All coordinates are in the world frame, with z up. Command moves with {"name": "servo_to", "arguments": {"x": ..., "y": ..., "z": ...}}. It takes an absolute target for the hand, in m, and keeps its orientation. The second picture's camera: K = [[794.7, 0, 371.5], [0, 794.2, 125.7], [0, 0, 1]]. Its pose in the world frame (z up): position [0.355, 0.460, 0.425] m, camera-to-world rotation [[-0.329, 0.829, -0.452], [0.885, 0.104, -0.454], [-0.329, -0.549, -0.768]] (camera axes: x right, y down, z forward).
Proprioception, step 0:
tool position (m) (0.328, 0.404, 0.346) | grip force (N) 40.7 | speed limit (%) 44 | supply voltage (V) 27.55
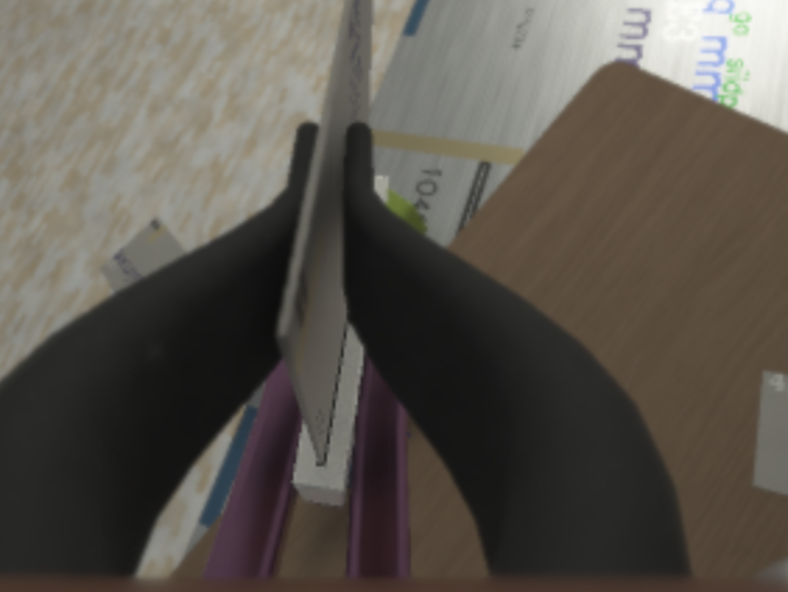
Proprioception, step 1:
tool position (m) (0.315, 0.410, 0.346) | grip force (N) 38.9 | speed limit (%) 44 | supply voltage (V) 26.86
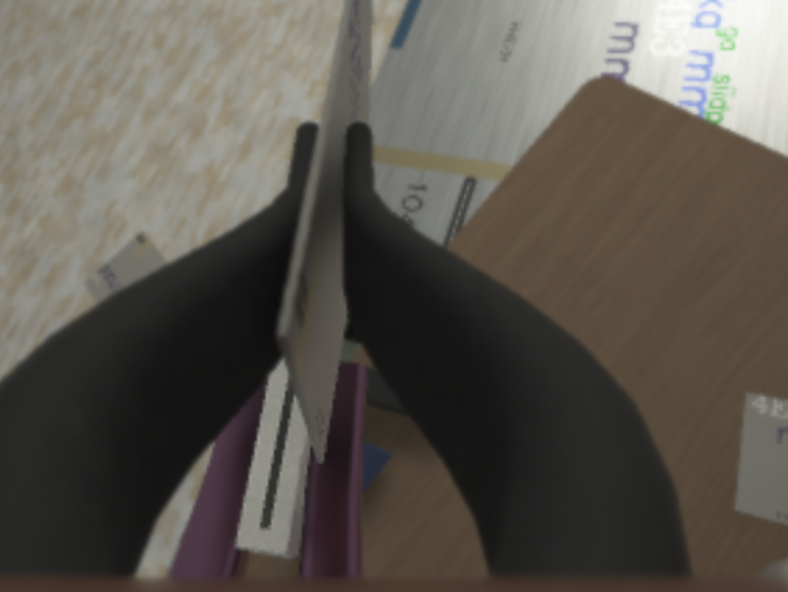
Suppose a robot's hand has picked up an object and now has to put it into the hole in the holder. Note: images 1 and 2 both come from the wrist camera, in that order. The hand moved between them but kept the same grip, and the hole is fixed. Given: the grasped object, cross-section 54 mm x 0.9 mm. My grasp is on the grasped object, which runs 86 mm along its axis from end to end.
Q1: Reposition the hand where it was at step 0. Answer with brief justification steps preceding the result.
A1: Now at (0.315, 0.410, 0.346)
Move by (0.013, -0.006, 0.000)
x: 0.315 + 0.013 = 0.328
y: 0.410 - 0.006 = 0.404
z: 0.346 + 0.000 = 0.346
Answer: {"name": "servo_to", "arguments": {"x": 0.328, "y": 0.404, "z": 0.346}}
